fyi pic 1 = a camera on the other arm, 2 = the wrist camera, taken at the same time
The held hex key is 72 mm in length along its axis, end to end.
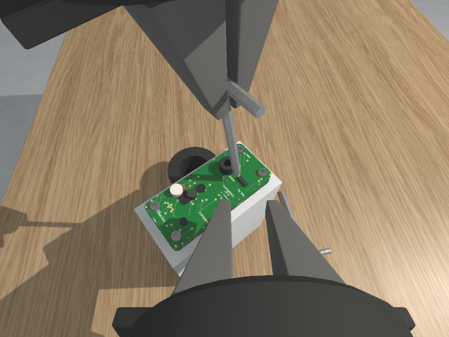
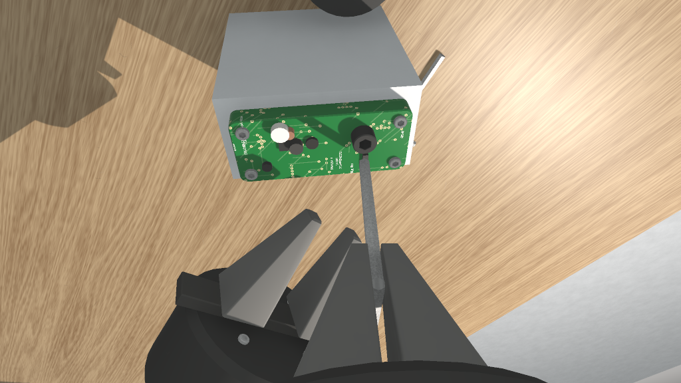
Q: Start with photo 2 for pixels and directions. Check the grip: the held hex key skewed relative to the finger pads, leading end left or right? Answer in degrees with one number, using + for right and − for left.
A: 0
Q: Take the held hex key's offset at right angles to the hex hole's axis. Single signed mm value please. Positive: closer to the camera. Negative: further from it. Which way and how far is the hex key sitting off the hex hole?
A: -9
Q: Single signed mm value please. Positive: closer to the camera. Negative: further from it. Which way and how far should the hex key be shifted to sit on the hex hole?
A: 9
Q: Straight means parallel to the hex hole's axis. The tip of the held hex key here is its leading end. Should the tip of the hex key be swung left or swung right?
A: It should be swung left.
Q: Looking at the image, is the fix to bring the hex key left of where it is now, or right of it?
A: The fix is to bring it right.
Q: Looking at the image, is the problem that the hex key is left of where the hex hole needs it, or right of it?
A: It's left of it.
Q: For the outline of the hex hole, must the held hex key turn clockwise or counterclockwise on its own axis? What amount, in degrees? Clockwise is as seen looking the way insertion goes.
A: Counterclockwise, 4 deg
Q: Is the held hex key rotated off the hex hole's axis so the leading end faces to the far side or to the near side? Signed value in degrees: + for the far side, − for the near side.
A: 9
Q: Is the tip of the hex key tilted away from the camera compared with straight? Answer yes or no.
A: yes
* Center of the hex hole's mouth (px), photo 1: [227, 162]
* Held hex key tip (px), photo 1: [236, 172]
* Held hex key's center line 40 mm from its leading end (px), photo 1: [229, 130]
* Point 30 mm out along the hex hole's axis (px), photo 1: [230, 133]
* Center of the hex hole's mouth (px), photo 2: [365, 144]
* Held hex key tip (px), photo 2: [364, 162]
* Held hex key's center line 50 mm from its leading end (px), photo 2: [372, 242]
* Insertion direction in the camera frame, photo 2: [-0.11, -0.71, 0.70]
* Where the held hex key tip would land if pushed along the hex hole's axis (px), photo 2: [363, 161]
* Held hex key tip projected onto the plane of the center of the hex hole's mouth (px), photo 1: [236, 173]
